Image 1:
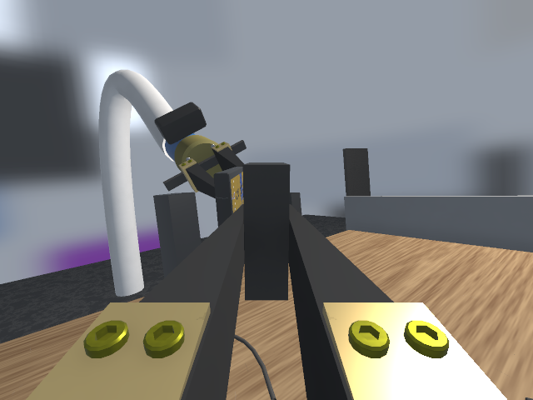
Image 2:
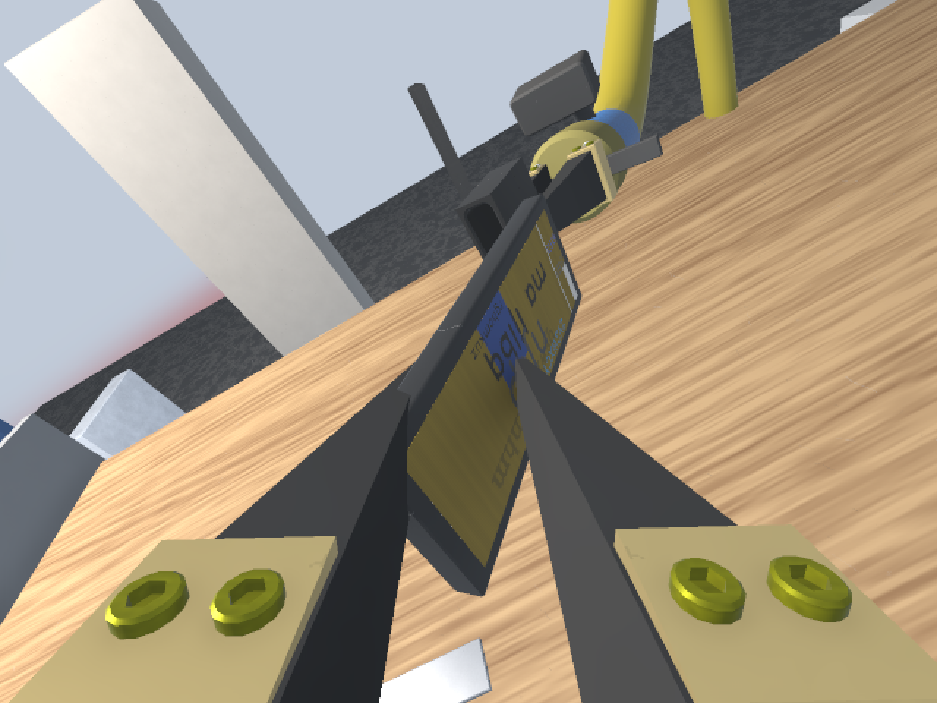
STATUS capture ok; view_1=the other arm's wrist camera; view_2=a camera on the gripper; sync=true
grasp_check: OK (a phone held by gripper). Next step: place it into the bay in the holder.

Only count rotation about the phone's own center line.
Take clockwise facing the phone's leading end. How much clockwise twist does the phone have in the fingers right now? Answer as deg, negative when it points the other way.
26.6

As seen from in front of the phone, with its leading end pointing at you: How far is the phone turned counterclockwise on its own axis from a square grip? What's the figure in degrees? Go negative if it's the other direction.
-26.6

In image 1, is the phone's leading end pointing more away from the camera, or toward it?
Toward

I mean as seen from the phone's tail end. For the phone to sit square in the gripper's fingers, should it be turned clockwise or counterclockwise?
Clockwise

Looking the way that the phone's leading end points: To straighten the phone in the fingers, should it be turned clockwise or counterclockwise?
Clockwise
